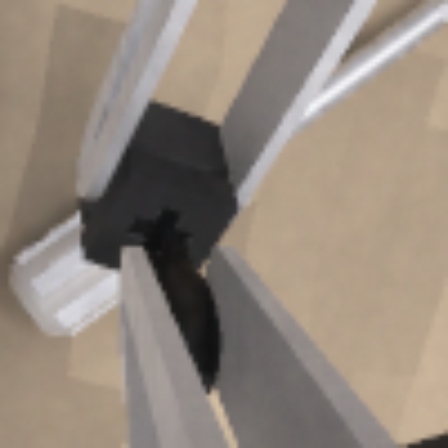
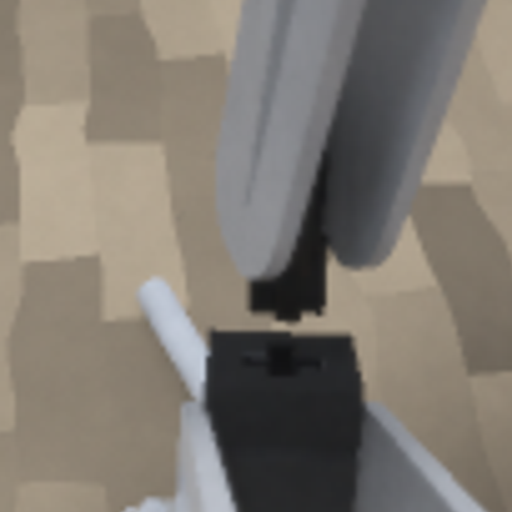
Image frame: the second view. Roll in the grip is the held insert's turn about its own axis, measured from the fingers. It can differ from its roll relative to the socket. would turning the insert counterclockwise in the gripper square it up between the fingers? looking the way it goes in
yes
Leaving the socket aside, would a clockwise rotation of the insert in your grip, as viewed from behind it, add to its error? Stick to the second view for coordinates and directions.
Yes
